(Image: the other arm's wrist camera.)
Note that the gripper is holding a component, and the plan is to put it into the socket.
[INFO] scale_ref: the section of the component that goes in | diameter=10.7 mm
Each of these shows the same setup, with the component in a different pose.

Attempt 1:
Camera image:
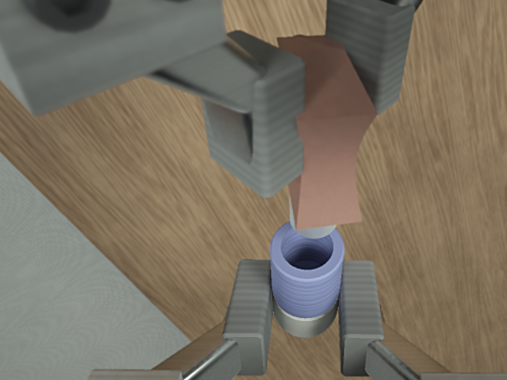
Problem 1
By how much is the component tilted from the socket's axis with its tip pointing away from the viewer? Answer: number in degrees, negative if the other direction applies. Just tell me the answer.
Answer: 0
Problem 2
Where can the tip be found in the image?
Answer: (313, 219)

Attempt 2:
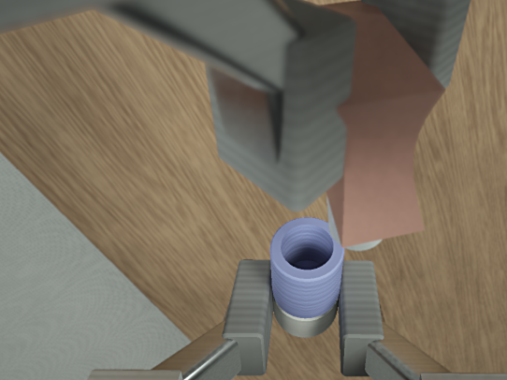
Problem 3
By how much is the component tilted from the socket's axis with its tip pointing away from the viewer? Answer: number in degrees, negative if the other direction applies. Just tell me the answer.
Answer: 1
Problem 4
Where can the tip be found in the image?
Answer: (357, 226)

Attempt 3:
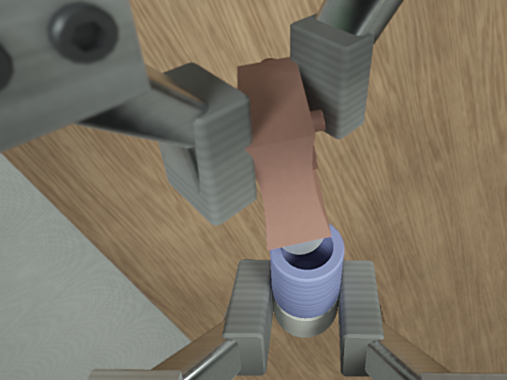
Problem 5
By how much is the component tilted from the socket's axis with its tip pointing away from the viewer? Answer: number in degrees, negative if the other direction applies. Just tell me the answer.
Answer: -1
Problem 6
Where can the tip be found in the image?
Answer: (301, 235)

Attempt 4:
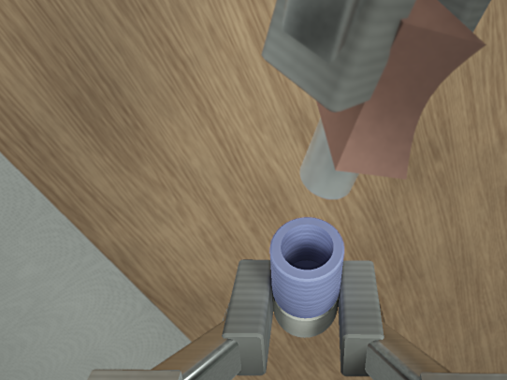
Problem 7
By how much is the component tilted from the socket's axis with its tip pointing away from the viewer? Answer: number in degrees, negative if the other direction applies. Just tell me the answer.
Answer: -3
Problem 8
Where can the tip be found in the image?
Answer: (325, 179)

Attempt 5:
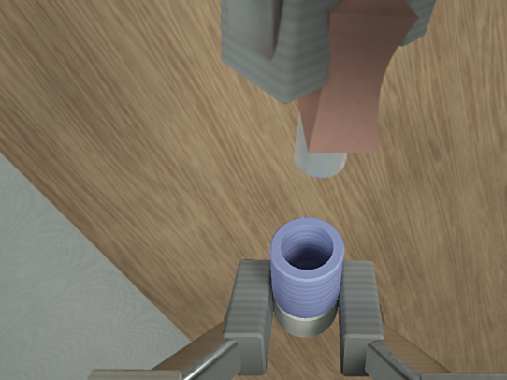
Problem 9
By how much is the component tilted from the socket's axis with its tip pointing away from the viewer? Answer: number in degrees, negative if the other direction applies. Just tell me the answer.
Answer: 1
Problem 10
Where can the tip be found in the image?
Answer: (319, 159)

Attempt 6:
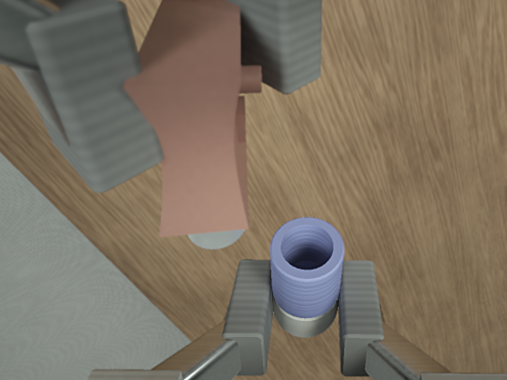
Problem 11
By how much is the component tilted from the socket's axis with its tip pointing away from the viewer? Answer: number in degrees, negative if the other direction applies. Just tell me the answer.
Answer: -1
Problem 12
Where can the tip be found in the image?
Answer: (217, 225)

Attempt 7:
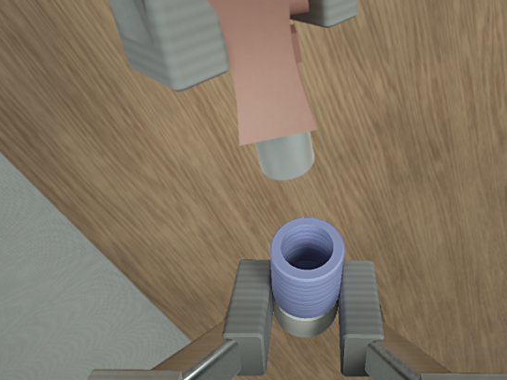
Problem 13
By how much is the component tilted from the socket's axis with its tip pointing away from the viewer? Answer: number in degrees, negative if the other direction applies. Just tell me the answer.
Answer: -7
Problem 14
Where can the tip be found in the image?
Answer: (288, 163)

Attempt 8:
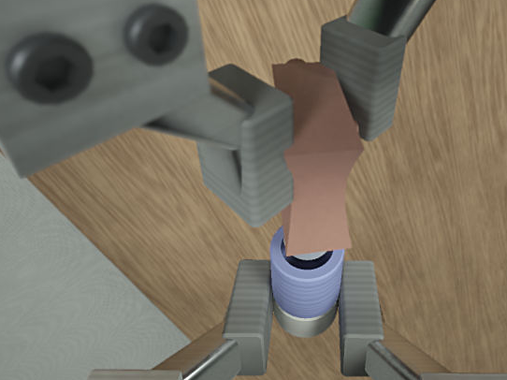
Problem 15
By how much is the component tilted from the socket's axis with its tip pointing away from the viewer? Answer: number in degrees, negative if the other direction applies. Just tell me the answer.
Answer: 0
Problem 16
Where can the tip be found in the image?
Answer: (307, 240)
